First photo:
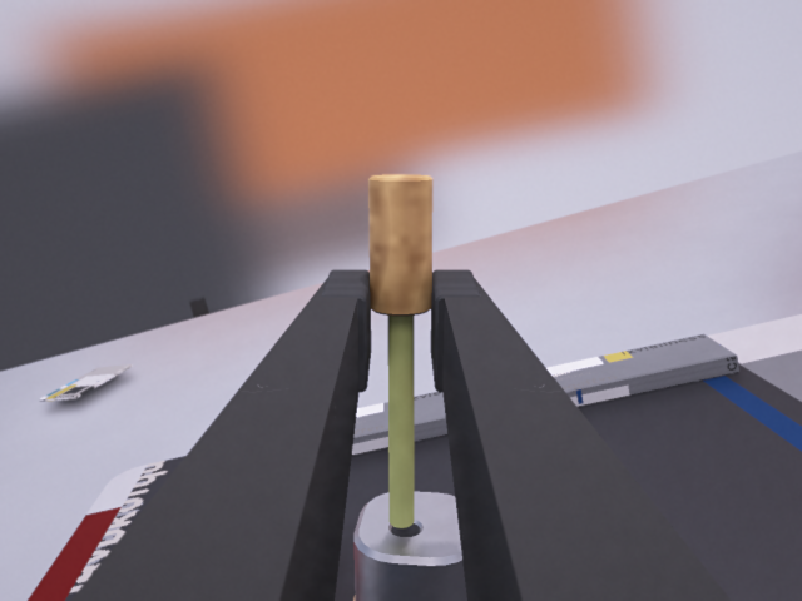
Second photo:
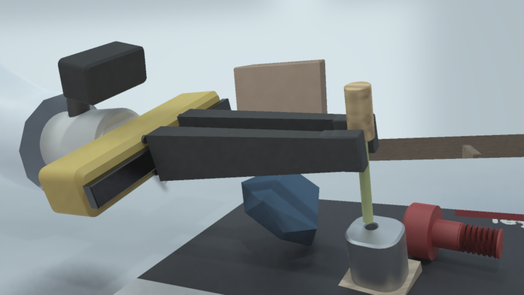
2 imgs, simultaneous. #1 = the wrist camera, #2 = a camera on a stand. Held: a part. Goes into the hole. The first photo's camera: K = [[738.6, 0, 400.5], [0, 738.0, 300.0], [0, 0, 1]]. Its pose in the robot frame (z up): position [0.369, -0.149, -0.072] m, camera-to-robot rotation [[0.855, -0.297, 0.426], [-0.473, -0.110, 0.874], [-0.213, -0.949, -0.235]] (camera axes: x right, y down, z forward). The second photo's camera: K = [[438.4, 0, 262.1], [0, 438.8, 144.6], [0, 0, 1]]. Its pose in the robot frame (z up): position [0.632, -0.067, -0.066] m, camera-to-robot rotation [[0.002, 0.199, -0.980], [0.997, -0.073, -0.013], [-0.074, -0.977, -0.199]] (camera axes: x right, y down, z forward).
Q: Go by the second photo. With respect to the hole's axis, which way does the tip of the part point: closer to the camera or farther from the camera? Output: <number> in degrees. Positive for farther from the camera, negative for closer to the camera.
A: 1

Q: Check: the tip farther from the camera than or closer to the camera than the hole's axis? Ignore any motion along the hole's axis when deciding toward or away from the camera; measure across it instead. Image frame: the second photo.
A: farther

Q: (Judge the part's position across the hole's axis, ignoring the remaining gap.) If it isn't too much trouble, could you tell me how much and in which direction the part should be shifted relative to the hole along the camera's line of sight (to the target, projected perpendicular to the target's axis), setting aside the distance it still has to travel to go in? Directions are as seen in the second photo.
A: 1.3 mm toward the camera

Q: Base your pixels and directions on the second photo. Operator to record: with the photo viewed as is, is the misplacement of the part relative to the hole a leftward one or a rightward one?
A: Leftward

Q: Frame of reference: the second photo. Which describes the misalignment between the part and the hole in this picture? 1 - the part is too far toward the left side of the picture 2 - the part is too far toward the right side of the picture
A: 1

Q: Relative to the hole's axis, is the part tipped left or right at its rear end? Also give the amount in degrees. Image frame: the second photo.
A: right, 2°

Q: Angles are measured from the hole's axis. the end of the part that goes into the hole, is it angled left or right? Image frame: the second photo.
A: left

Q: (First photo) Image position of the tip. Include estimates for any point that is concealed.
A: (401, 523)

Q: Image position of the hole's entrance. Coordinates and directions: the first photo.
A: (405, 527)

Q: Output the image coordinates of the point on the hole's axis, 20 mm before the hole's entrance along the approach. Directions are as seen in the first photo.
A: (405, 441)

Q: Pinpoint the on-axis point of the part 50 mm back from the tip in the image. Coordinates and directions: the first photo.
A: (400, 289)

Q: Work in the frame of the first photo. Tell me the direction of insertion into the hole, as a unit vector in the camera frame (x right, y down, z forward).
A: [0.00, 0.96, 0.26]

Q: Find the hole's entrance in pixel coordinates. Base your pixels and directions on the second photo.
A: (371, 226)

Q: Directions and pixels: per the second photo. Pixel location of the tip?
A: (368, 221)

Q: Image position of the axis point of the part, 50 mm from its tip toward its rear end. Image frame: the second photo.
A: (360, 130)

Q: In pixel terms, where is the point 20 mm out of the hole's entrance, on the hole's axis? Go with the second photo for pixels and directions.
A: (367, 191)

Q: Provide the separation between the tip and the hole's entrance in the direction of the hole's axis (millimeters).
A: 2.0 mm

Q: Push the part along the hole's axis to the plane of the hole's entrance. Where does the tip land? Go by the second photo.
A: (368, 224)

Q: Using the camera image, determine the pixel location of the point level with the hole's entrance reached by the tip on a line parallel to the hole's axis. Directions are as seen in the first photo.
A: (401, 531)
